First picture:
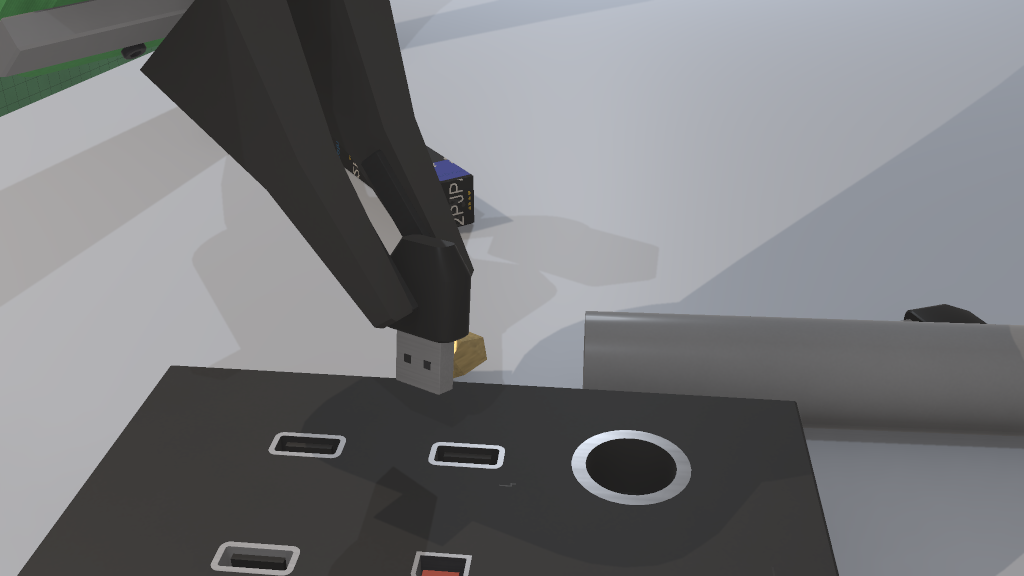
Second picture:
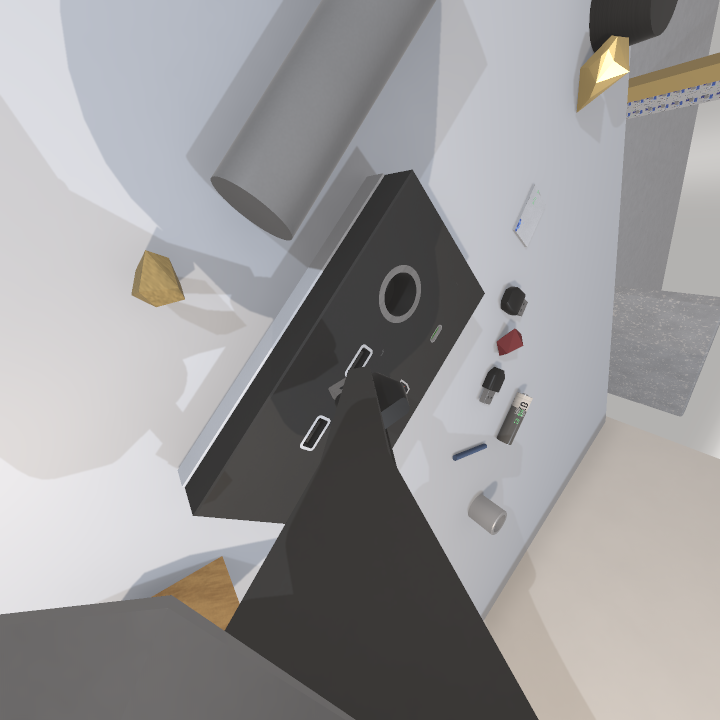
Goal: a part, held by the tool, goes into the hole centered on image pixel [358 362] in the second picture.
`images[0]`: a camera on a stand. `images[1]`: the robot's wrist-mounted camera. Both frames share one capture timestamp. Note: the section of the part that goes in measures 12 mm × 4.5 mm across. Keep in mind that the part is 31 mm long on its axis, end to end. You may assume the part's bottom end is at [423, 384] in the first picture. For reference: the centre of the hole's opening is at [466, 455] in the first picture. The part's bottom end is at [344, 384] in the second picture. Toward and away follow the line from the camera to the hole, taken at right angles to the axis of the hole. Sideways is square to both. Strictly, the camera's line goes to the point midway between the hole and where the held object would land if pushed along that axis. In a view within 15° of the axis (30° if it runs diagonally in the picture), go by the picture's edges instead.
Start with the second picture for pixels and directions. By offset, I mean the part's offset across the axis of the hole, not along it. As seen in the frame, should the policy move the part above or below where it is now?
Above

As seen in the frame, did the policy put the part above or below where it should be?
Below

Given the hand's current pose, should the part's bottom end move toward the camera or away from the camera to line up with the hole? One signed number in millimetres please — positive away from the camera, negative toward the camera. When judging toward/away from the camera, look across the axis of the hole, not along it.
9.8

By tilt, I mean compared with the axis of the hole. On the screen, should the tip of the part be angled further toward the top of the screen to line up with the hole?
Yes

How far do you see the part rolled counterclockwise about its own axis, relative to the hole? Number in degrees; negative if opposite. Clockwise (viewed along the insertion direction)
-31.3

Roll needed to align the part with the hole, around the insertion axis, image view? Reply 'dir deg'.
ccw 31.3

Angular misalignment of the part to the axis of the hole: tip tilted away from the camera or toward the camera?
away

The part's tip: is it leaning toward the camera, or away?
away
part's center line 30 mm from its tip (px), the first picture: [428, 244]
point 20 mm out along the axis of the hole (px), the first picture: [464, 371]
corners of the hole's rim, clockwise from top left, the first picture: [437, 445], [499, 449], [496, 465], [433, 461]
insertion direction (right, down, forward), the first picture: [0.00, 0.88, 0.47]
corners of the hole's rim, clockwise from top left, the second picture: [363, 346], [370, 352], [354, 378], [346, 373]
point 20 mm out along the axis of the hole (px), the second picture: [392, 380]
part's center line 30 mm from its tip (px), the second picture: [391, 413]
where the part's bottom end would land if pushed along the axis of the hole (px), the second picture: [329, 374]
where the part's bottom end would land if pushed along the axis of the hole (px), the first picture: [425, 424]

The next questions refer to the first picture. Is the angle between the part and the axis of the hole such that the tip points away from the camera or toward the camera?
toward

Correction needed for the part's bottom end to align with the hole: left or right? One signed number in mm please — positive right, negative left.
8.2

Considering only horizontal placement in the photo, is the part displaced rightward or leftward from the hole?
It's displaced leftward.
